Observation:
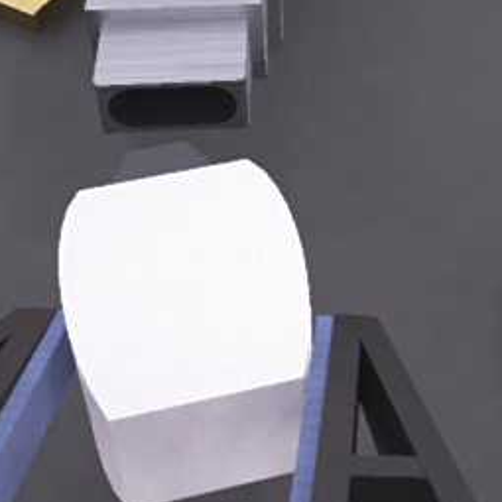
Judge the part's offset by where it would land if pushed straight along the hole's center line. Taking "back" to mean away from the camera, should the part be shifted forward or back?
back
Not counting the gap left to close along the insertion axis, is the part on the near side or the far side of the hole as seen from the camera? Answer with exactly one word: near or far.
near
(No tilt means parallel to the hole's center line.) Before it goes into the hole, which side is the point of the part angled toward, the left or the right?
It's angled toward the left.
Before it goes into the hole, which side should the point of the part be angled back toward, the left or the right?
It should be angled back toward the right.
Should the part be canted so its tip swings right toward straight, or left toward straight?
Right
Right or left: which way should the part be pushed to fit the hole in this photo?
It should be pushed to the right.
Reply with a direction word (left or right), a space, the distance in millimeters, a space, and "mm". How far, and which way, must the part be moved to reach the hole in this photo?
right 1 mm
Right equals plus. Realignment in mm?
1 mm
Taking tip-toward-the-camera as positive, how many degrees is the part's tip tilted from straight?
-3 degrees
